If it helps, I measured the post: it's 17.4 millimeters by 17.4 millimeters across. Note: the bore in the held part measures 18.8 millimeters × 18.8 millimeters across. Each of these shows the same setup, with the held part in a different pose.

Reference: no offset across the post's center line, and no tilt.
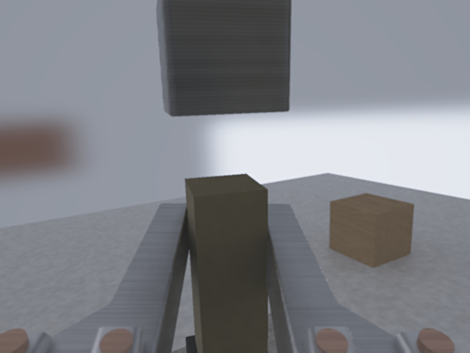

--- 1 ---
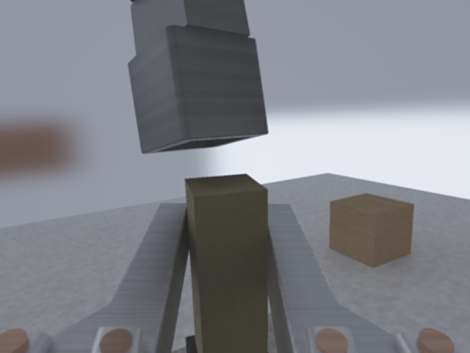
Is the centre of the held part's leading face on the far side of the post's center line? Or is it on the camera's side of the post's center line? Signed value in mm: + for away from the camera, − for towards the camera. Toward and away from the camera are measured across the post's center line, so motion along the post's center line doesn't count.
7

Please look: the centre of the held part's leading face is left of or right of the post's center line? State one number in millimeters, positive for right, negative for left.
-5

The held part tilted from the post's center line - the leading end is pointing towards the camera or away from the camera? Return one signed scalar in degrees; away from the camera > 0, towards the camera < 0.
-13
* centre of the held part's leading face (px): (203, 144)

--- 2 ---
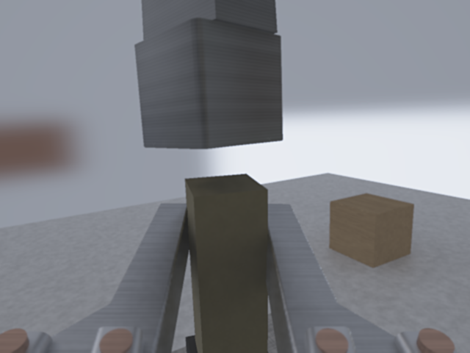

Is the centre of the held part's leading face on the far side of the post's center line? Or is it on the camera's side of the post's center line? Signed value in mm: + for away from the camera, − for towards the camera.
1

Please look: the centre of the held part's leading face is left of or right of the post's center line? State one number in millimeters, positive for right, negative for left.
-2

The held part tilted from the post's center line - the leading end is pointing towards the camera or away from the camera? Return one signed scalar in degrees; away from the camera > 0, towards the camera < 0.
-5
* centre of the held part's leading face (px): (213, 144)

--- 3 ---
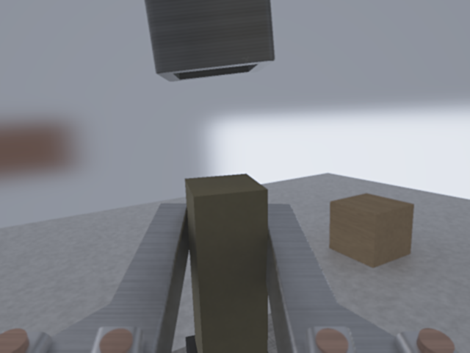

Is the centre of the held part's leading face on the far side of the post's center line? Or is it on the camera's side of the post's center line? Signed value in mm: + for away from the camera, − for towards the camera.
5

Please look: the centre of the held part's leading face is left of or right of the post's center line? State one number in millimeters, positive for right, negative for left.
-1

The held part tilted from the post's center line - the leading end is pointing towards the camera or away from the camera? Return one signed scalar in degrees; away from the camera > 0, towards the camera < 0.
-1
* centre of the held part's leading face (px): (215, 72)

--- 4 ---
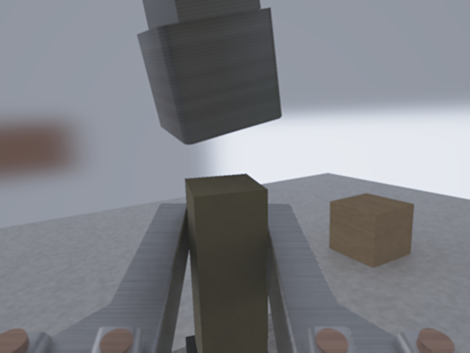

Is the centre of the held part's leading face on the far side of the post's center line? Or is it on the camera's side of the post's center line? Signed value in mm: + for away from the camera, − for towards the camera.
8

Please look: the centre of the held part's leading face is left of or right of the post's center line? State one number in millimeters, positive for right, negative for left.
-1

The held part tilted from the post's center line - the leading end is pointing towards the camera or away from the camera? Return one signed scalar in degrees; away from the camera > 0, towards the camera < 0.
9
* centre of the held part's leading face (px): (217, 122)

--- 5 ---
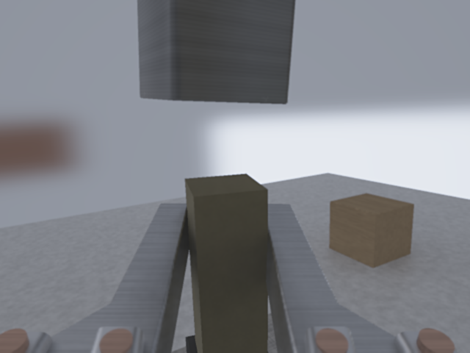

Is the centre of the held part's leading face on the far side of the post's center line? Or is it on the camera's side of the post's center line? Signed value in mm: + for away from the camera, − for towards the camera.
-5

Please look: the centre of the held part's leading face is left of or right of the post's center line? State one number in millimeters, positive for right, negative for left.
-2

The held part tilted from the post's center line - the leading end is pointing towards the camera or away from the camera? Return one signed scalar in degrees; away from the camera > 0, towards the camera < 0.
0
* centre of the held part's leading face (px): (209, 101)

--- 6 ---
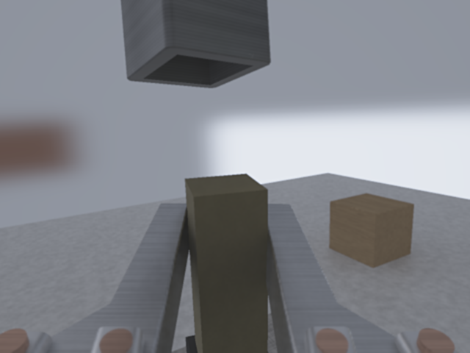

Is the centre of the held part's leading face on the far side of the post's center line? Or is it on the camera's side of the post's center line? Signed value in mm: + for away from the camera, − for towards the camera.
1

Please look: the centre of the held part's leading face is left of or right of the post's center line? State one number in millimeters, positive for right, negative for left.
-5

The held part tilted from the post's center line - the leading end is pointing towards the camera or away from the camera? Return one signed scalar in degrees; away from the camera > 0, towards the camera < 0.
-12
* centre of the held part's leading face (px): (196, 72)

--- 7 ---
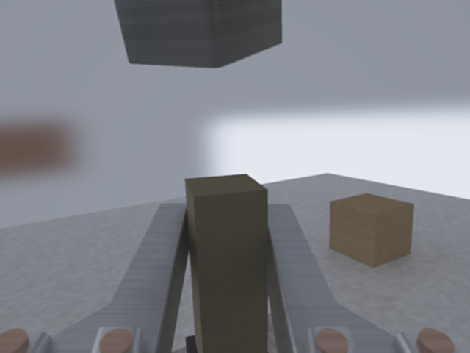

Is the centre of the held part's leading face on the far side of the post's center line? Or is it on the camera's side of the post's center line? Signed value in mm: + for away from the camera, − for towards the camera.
-2

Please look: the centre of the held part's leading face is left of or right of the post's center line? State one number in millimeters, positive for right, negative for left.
-3

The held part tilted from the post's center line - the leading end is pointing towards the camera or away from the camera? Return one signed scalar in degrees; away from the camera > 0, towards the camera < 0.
16
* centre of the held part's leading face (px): (207, 53)
